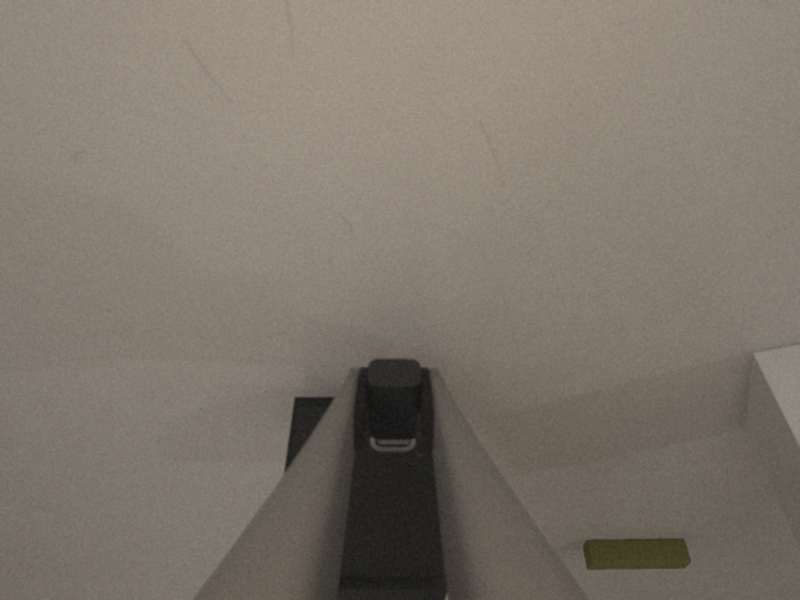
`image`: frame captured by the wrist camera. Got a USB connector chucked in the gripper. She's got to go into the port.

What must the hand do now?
It's lined up and straight, so guide it straight in.
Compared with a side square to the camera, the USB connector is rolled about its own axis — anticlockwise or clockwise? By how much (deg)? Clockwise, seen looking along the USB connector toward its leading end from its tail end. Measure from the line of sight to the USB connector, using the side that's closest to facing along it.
0°
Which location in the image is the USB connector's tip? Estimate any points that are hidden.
x=393, y=440
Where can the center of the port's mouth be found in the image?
x=392, y=441
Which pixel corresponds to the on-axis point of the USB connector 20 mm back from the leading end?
x=394, y=398
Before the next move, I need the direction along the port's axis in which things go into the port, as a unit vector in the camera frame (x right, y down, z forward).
[-0.02, 0.66, 0.75]
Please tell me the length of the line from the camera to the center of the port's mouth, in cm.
14.9 cm
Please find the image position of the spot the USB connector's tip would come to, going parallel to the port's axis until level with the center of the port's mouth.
x=393, y=440
